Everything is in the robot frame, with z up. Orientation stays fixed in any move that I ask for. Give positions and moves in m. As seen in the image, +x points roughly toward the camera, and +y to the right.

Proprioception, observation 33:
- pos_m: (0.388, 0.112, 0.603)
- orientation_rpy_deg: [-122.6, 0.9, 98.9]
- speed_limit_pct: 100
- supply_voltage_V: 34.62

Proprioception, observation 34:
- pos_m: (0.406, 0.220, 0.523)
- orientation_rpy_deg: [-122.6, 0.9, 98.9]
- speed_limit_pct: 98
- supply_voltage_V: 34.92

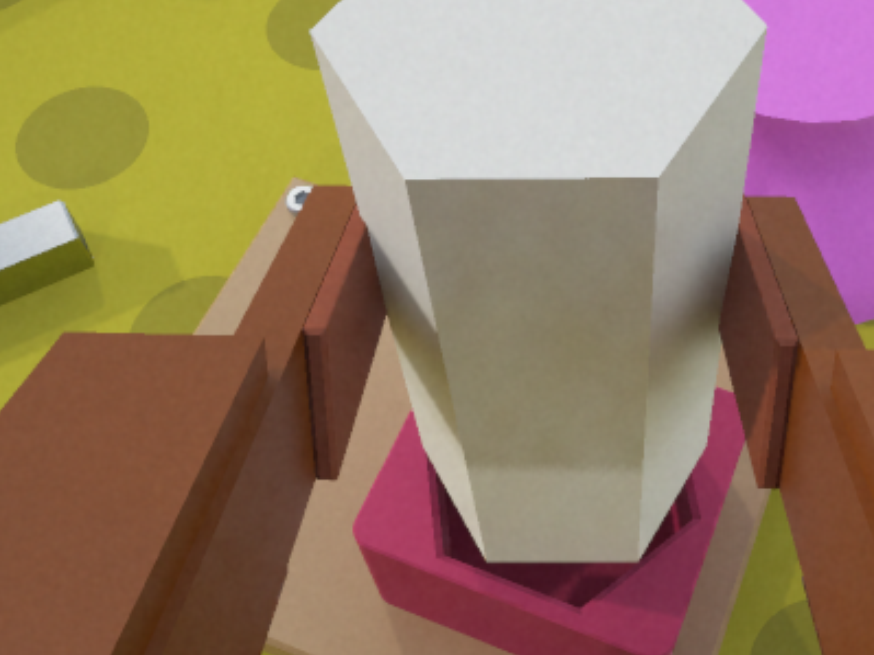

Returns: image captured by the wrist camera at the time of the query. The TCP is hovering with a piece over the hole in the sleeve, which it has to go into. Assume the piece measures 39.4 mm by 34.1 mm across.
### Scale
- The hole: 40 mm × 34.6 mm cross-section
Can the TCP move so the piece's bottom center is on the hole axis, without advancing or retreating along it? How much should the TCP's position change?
(0.002, 0.000, 0.000)
